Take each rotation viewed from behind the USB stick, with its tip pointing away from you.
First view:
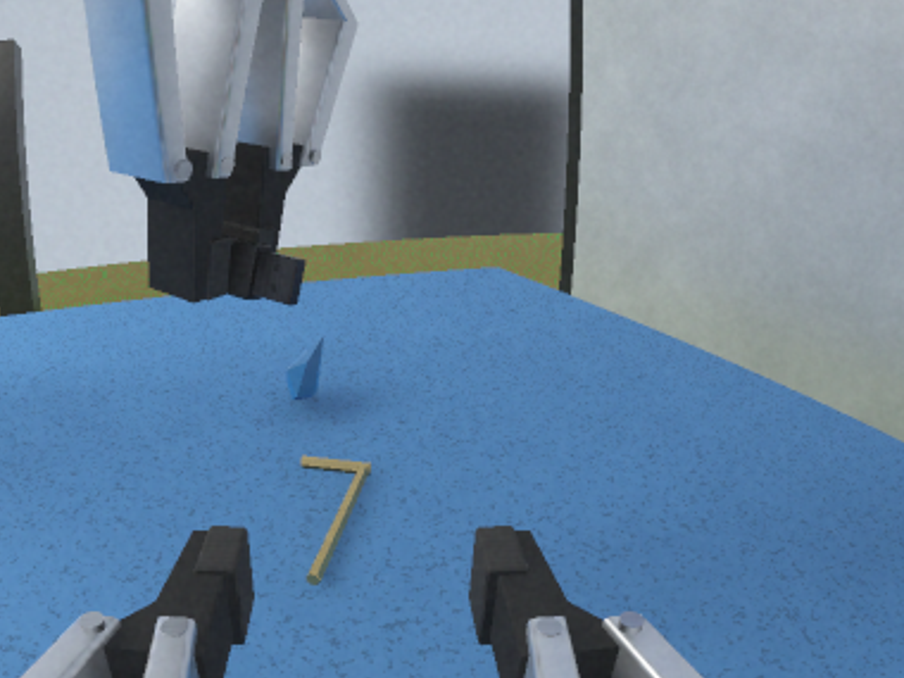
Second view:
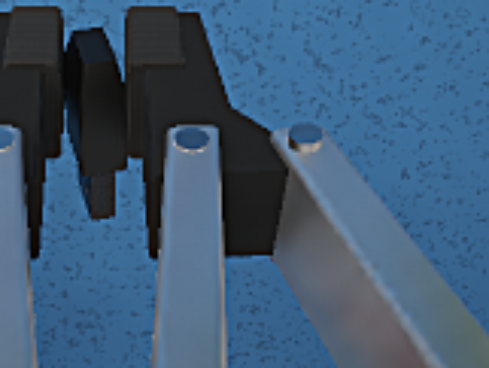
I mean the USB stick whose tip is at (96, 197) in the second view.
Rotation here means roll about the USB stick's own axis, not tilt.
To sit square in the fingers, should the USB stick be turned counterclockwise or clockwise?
clockwise

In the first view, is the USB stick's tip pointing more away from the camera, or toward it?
toward
